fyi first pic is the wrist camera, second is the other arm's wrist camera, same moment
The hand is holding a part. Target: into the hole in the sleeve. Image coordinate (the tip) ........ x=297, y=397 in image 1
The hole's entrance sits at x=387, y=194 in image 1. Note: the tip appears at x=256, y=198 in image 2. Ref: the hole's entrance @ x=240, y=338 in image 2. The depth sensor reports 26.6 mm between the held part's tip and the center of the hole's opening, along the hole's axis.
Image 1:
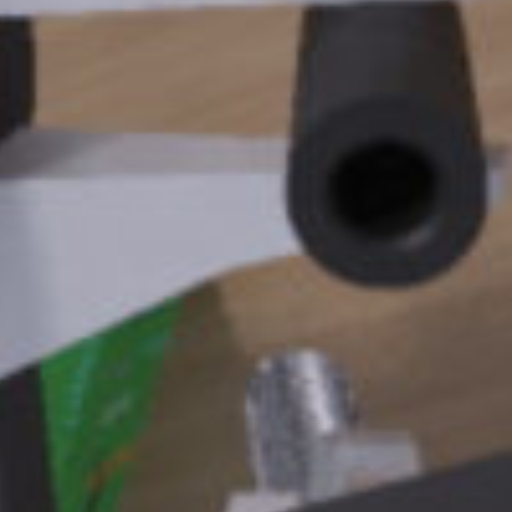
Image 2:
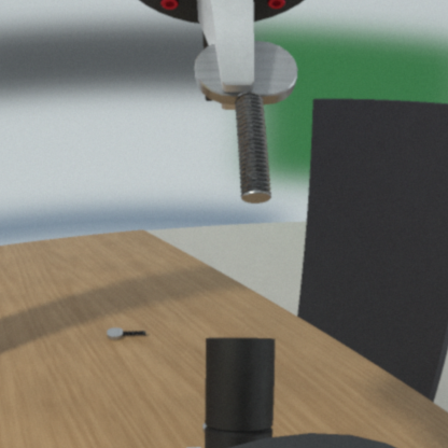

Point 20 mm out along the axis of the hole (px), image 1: x=389, y=307
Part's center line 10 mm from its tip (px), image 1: x=314, y=474
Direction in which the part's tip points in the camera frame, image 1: [0.04, -0.27, 0.96]
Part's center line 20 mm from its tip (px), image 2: x=249, y=109
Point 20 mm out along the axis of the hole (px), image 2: x=239, y=237
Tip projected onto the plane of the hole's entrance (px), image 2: x=257, y=339
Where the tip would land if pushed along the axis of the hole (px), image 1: x=309, y=232
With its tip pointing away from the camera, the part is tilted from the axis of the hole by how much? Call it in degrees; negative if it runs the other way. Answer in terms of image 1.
+1
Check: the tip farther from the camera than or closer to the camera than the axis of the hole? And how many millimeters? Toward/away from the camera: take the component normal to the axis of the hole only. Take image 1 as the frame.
Farther, 3 mm
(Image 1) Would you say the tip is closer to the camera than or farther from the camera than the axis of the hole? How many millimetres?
Farther, 3 mm
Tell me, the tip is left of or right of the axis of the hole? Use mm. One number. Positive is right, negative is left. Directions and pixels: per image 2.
+3
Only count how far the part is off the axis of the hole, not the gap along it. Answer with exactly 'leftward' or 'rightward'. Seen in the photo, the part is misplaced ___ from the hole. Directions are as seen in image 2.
rightward
